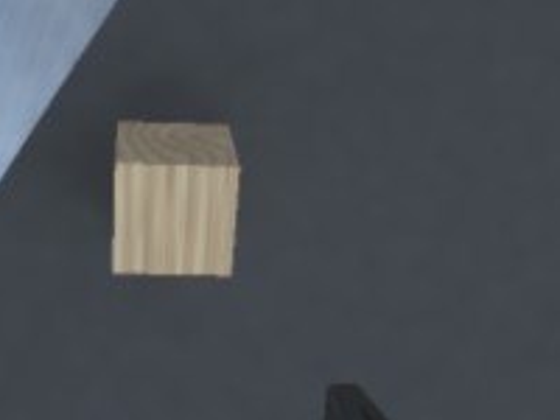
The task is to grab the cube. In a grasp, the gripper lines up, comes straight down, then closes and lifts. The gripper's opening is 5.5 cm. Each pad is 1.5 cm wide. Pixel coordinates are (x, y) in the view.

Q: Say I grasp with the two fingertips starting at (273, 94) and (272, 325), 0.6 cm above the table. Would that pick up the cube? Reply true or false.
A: false
